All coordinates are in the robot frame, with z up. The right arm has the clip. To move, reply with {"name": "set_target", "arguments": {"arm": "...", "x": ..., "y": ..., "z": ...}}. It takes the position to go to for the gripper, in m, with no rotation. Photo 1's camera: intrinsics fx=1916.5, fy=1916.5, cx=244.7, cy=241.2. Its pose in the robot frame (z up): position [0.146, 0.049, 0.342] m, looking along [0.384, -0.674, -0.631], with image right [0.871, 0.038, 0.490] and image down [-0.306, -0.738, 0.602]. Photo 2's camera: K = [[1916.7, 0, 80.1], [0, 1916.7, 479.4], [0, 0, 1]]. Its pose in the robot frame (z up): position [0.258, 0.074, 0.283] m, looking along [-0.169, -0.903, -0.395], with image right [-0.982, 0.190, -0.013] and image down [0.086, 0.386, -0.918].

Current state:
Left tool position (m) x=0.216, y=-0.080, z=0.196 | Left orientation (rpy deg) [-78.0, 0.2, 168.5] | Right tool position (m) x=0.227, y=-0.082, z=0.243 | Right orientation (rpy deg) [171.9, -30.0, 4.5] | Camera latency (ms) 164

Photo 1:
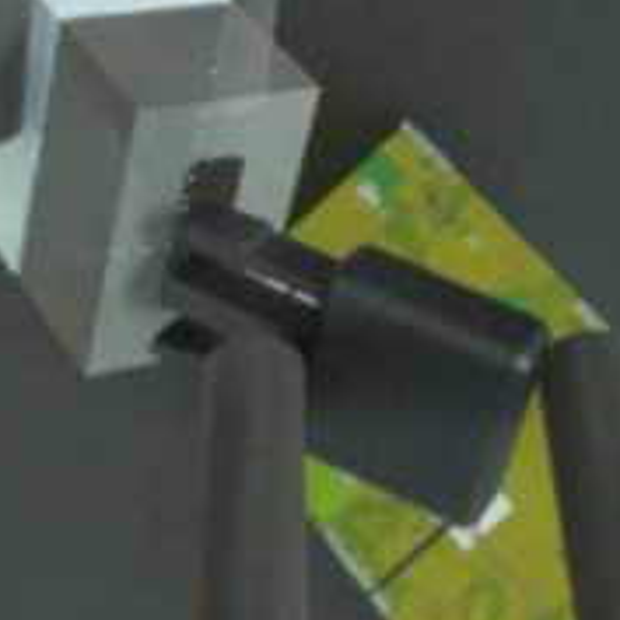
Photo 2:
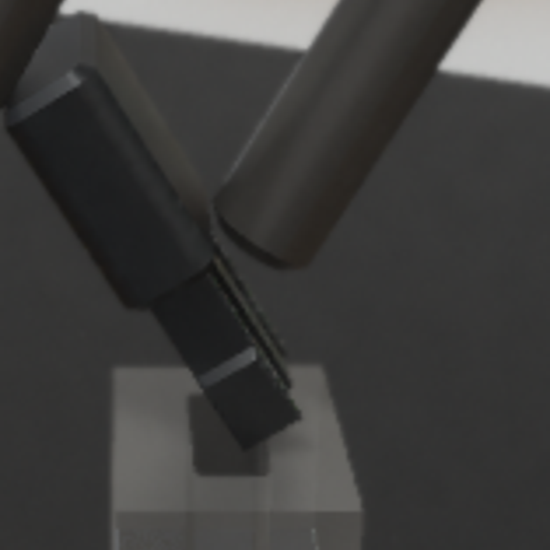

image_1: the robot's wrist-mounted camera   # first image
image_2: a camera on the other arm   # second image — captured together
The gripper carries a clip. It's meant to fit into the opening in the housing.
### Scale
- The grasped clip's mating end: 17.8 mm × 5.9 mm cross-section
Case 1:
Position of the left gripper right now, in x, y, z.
x=0.216, y=-0.080, z=0.196
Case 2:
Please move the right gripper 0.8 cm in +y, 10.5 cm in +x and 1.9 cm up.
{"name": "set_target", "arguments": {"arm": "right", "x": 0.332, "y": -0.074, "z": 0.262}}
